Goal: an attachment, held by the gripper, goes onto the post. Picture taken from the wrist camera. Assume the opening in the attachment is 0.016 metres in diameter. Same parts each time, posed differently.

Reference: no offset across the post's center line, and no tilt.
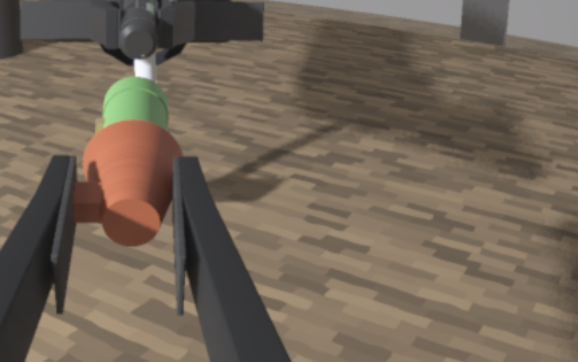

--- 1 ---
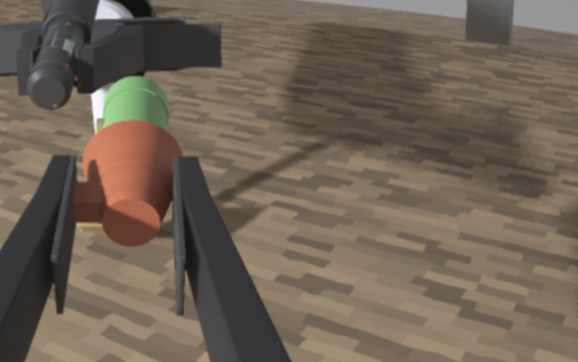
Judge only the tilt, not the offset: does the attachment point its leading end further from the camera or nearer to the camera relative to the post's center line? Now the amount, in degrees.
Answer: 0°
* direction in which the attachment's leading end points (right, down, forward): [0.00, -0.48, 0.88]

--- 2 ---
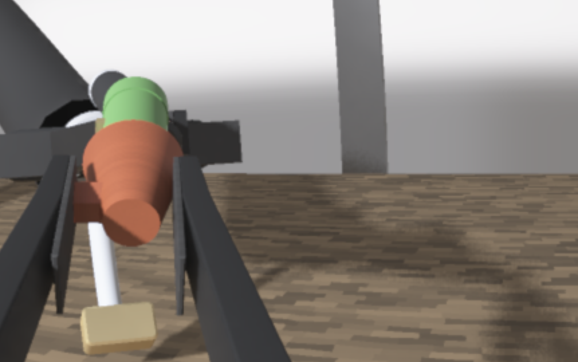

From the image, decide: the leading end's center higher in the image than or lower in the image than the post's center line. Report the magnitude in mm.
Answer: higher, 13.6 mm

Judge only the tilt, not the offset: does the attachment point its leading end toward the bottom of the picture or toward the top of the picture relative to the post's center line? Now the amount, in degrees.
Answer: up, 15°
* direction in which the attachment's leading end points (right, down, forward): [0.00, -0.48, 0.88]

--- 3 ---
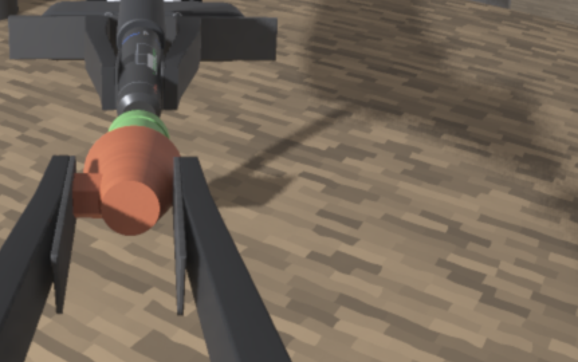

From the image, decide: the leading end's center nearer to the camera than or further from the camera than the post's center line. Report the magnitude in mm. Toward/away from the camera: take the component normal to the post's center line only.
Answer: further, 0.4 mm

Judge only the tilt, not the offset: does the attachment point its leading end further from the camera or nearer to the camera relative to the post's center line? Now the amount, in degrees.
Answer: further, 20°
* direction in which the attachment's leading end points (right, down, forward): [0.02, -0.26, 0.97]

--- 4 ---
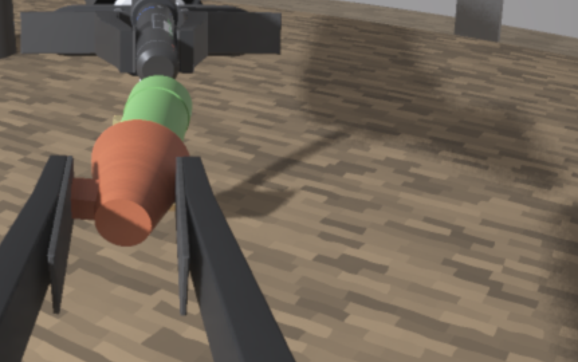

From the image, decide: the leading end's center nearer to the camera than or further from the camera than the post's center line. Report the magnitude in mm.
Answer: further, 0.1 mm

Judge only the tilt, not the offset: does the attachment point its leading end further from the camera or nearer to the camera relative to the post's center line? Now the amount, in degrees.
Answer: further, 1°
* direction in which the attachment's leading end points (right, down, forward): [0.15, -0.48, 0.86]

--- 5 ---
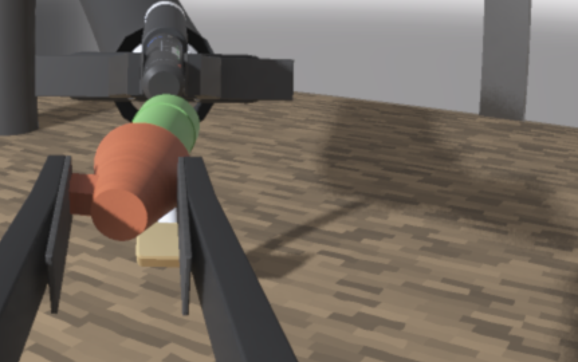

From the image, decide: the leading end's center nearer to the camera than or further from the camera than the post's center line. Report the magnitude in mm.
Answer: further, 4.5 mm

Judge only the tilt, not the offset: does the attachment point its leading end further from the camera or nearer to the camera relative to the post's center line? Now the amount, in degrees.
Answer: 0°
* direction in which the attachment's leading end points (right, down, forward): [0.20, -0.36, 0.91]

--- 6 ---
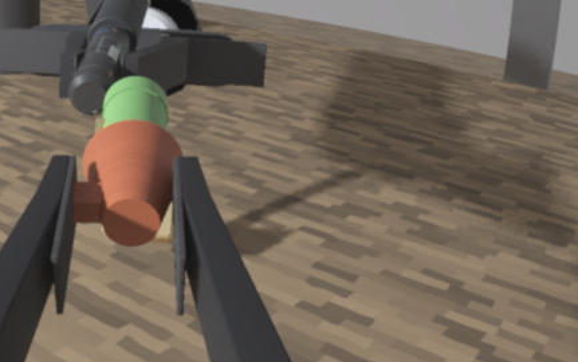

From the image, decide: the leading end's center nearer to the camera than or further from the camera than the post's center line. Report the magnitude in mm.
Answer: nearer, 5.0 mm
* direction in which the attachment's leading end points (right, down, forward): [0.00, -0.48, 0.88]

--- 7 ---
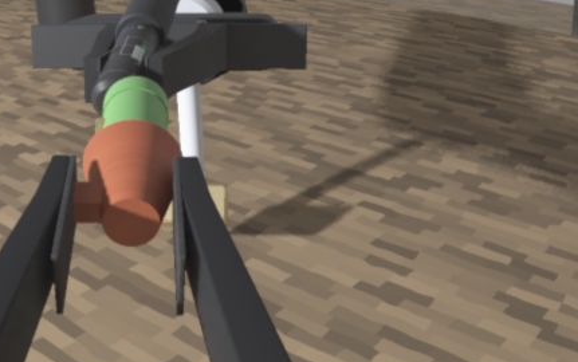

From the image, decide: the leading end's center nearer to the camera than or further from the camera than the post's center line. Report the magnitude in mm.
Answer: nearer, 3.1 mm

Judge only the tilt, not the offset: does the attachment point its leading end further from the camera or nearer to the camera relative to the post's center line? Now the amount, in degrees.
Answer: further, 5°
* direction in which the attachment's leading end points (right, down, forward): [0.00, -0.48, 0.88]
